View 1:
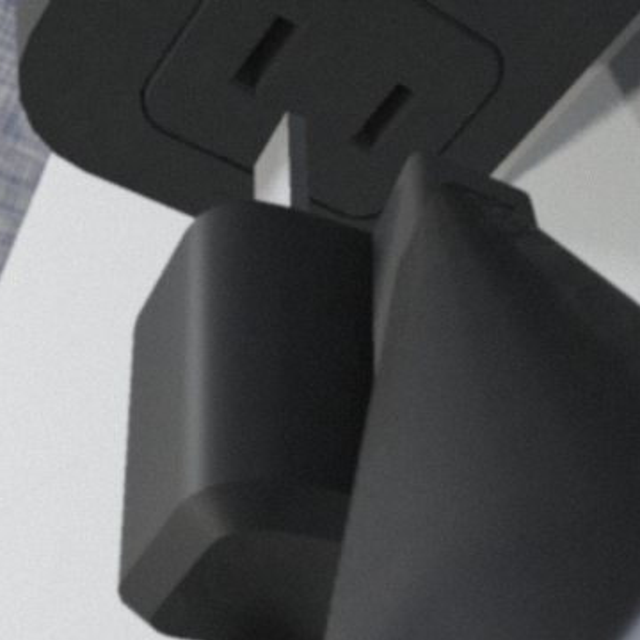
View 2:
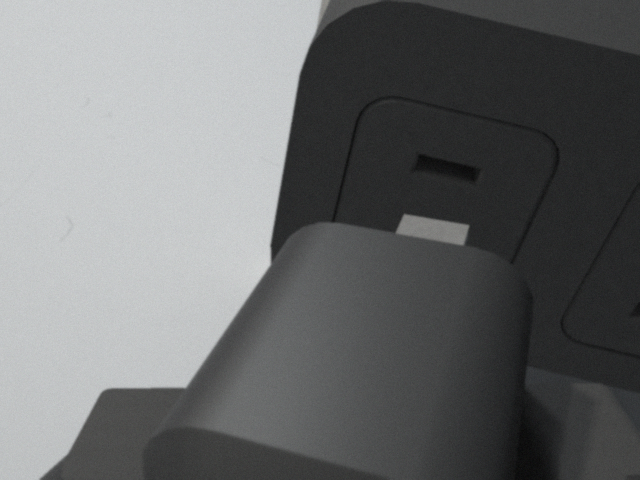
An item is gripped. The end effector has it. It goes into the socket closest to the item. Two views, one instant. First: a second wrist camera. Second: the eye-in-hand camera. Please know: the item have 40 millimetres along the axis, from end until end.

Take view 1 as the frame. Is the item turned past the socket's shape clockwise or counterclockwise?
counterclockwise
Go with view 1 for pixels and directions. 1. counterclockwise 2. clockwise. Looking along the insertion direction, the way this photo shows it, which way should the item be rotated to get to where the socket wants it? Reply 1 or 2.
2
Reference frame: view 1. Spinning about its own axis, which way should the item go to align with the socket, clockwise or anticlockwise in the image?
It should go clockwise.
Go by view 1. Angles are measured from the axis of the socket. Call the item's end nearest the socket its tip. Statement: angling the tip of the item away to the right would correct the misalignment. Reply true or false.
false
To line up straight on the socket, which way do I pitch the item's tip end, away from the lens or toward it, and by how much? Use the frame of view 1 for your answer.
Away from the lens, 4°
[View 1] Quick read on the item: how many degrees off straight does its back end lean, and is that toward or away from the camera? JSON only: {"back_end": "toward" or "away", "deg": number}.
{"back_end": "away", "deg": 4}
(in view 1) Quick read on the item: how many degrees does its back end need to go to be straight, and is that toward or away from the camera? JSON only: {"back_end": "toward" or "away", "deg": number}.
{"back_end": "toward", "deg": 4}
